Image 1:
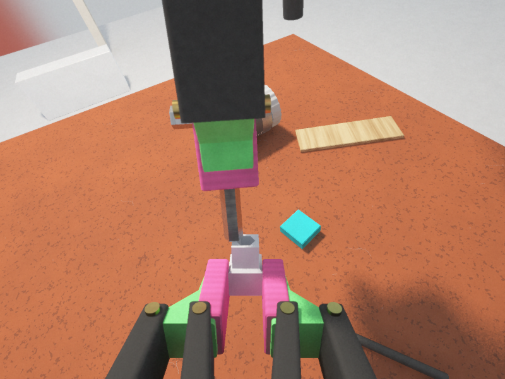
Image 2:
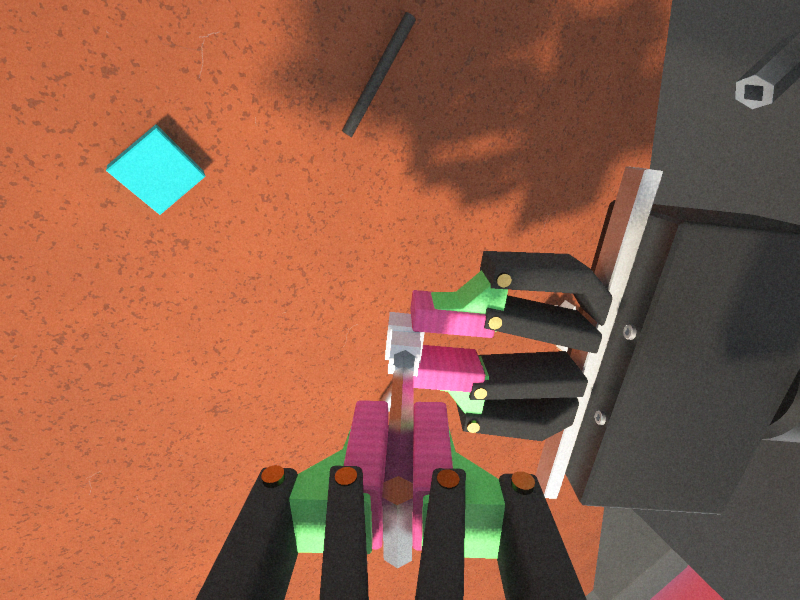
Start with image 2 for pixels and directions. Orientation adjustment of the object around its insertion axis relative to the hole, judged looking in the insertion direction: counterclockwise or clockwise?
clockwise
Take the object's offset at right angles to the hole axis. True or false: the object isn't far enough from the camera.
False
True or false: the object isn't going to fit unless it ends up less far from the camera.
True
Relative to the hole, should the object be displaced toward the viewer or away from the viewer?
Toward the viewer
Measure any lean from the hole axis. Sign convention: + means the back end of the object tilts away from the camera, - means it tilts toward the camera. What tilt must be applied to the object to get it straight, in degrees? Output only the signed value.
-3
